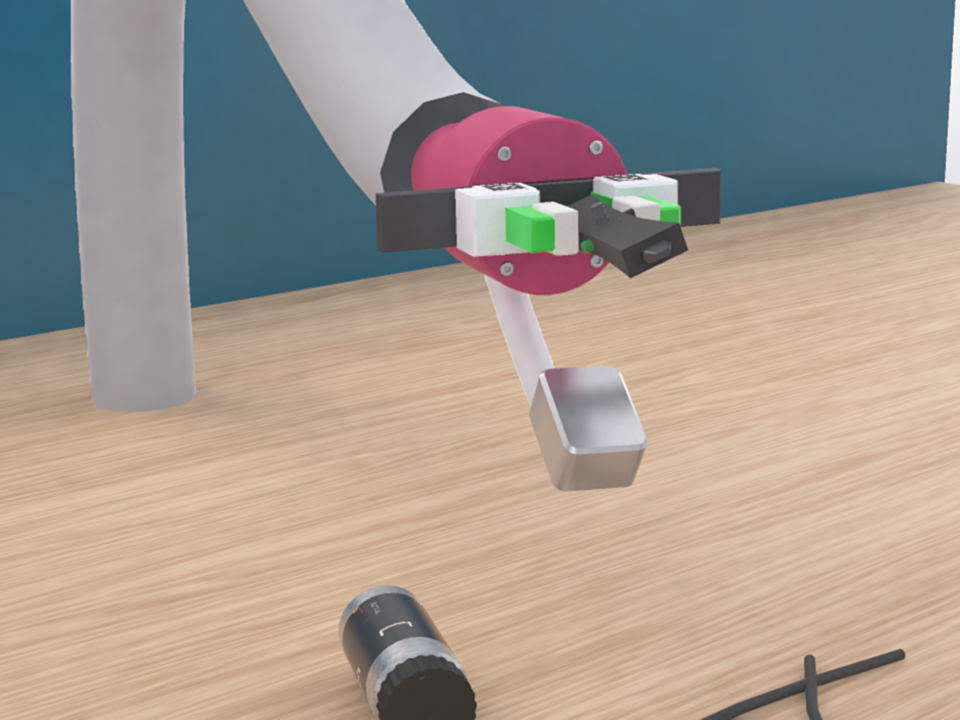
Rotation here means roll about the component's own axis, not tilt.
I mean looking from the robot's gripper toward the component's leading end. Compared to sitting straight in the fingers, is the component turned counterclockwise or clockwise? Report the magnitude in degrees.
Clockwise, 20 degrees
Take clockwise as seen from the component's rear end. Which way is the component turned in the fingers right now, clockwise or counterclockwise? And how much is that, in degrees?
Clockwise, 20 degrees
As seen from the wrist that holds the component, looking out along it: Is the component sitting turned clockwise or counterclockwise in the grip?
Clockwise
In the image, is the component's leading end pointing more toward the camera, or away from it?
Toward
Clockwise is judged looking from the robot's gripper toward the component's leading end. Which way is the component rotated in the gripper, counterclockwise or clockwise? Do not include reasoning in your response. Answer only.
Clockwise
